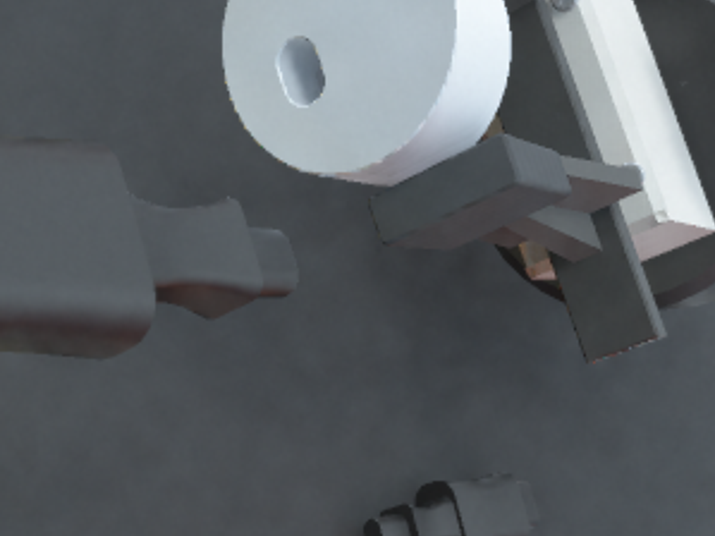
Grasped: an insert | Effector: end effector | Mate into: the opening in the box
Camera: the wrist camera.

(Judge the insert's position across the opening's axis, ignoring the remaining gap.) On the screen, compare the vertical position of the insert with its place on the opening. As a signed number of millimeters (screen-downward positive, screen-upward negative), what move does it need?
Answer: -21 mm

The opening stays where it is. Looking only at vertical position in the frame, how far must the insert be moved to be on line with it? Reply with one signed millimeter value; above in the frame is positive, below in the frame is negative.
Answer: +21 mm

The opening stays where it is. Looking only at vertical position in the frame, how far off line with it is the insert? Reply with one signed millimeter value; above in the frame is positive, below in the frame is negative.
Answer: -21 mm

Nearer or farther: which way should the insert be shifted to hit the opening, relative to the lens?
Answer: Farther

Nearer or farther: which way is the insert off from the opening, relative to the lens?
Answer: Nearer

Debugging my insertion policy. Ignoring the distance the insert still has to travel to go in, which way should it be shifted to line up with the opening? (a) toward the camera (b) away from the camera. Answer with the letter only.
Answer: b

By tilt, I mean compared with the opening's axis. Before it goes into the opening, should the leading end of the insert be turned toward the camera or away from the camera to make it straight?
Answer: away

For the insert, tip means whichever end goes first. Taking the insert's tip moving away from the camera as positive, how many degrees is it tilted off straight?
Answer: -4°

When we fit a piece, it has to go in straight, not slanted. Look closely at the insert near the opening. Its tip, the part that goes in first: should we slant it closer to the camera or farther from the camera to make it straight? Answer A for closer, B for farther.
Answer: B
